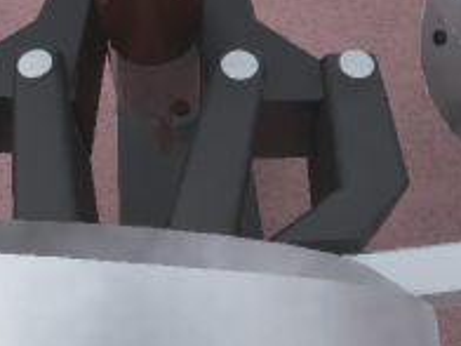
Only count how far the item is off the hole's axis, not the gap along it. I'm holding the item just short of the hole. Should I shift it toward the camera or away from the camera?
I should shift it away from the camera.
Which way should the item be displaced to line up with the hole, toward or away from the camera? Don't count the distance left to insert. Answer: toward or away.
away
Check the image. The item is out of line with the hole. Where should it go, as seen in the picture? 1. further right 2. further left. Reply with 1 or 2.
1
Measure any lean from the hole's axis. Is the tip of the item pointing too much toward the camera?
Yes
